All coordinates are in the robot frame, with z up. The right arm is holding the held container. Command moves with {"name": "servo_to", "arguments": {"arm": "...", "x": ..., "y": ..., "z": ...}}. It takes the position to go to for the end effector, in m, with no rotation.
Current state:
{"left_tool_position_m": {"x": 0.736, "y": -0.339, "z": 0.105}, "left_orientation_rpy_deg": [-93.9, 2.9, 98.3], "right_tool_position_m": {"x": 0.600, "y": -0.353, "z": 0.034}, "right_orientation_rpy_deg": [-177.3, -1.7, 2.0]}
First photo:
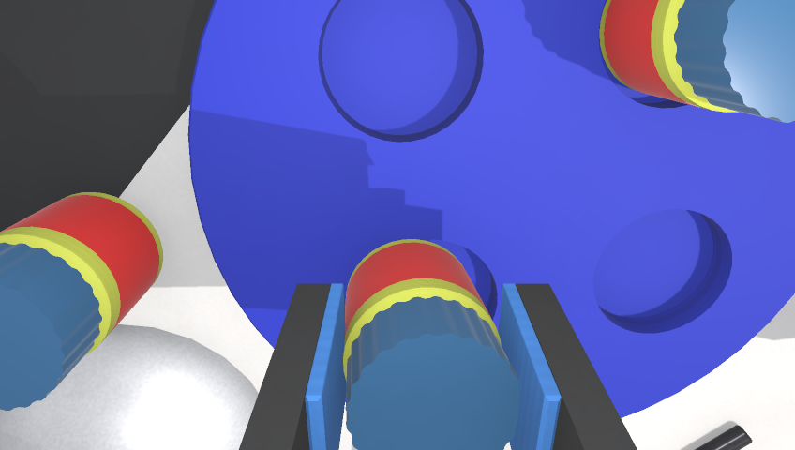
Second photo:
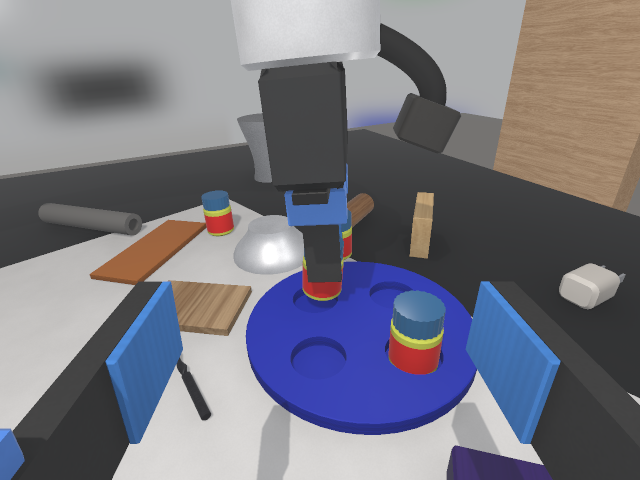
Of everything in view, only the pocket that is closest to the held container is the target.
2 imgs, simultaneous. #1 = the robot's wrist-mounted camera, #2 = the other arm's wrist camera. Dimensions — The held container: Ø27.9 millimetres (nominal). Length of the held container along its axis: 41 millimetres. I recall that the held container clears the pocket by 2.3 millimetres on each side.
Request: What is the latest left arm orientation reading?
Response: [-93.9, 2.9, 98.3]
